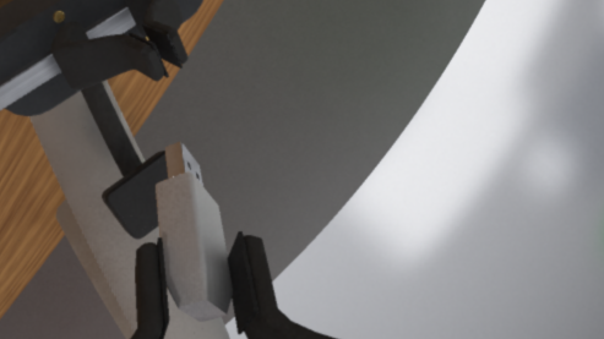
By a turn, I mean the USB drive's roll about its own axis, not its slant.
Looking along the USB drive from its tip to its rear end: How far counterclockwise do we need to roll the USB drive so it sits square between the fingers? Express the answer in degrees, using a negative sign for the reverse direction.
30

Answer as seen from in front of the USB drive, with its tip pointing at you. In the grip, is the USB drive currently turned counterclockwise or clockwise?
Clockwise
